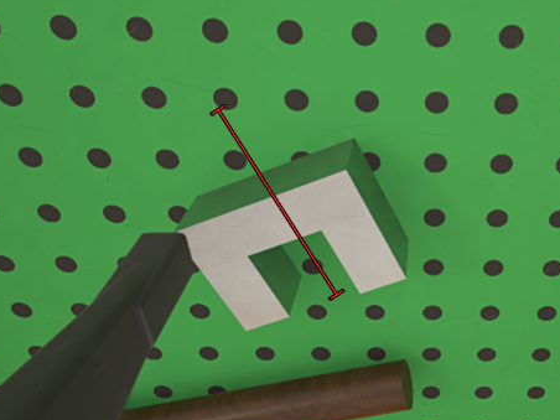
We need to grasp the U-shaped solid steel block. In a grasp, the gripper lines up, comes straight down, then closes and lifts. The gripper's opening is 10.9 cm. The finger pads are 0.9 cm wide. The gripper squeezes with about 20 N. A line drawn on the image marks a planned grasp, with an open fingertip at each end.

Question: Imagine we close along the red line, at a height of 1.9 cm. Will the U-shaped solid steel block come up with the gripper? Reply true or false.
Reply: true
